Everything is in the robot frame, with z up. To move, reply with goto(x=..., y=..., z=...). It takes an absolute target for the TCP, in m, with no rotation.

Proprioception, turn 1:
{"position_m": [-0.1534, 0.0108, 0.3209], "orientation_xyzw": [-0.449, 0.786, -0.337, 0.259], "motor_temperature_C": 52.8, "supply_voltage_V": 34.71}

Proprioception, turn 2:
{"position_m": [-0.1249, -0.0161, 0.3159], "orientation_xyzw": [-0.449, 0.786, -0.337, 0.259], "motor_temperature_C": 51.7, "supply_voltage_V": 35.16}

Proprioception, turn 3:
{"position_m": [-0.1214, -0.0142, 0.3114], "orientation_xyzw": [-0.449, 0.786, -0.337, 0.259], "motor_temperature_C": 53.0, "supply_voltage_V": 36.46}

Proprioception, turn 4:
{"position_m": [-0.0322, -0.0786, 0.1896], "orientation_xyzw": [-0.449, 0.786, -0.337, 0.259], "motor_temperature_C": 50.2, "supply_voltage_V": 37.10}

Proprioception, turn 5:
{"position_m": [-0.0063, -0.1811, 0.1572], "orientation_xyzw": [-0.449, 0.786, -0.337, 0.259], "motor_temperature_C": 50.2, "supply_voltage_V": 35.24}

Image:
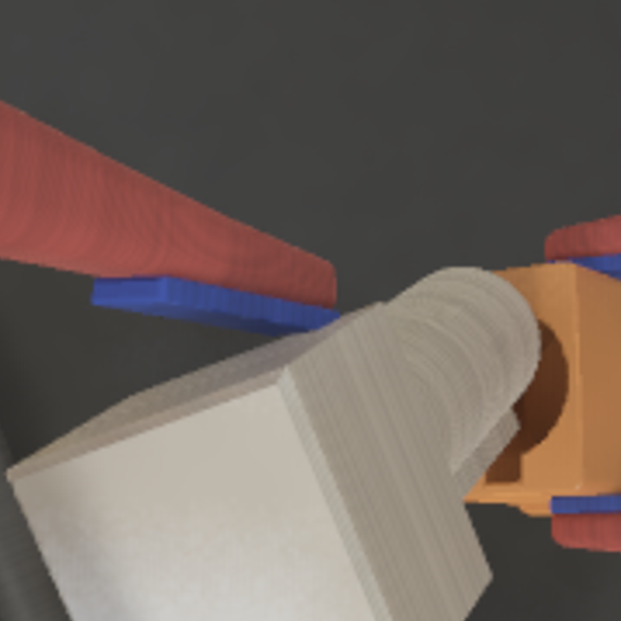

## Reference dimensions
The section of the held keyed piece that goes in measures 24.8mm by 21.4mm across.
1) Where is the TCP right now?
[-0.0063, -0.1811, 0.1572]
